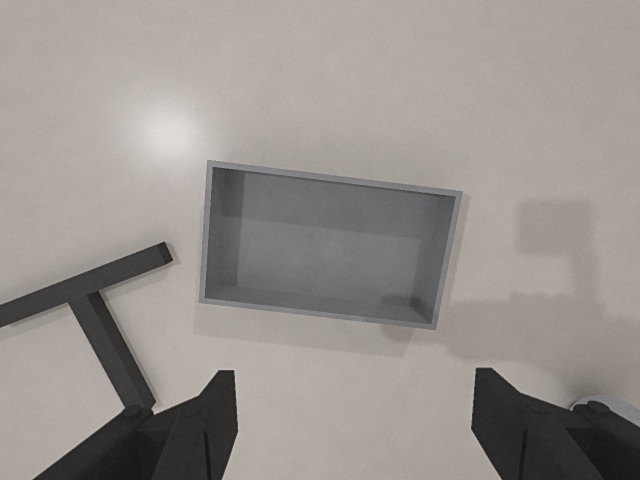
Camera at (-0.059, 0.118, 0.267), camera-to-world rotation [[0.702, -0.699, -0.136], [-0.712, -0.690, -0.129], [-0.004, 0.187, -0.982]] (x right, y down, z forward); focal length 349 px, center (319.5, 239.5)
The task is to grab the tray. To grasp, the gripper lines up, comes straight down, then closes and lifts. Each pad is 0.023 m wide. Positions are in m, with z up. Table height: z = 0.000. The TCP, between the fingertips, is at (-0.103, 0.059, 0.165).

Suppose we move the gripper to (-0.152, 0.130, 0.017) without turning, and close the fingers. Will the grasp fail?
No.
